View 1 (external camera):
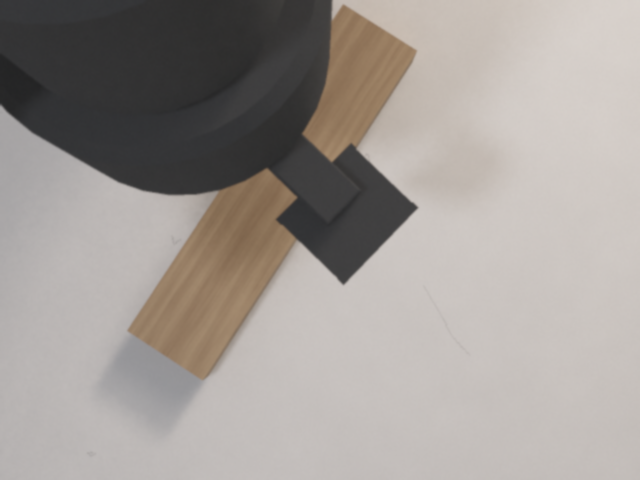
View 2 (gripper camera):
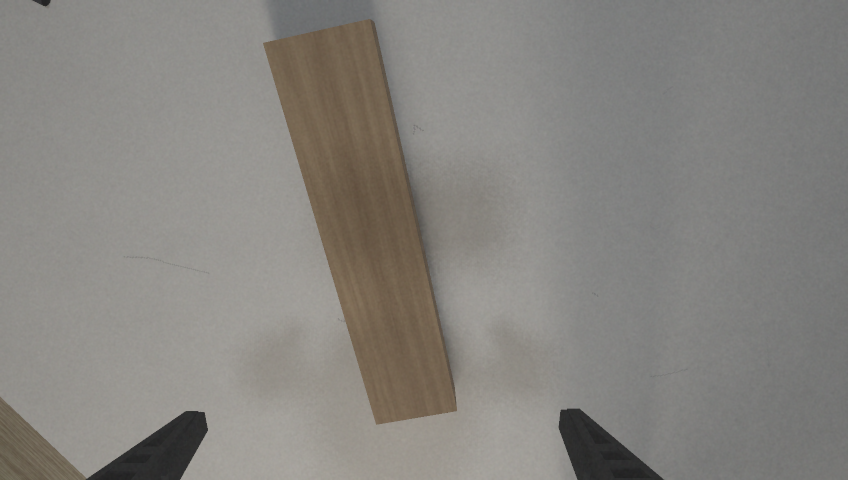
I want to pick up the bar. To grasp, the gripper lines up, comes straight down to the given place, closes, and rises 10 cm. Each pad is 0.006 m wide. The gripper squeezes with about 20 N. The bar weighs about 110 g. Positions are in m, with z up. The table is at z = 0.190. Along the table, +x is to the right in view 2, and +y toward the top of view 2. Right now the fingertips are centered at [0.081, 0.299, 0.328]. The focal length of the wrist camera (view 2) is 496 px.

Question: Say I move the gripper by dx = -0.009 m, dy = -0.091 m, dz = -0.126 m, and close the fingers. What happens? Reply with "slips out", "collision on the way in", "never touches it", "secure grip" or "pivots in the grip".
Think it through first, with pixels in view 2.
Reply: Open fingertips: [308, 396] and [466, 395]
Their height above the table: 0.012 m
Way in: clear.
The fingers overlap it by 0.008 m from their tips.
Width at the pads: 0.045 m
Once gripped, the pads press on it about 5° from head-on.
Weight: about 110 g
Center of mass: [375, 244], 0.089 m horizontally from the middle of where it's gripped
The pads can hold that.
Answer: secure grip
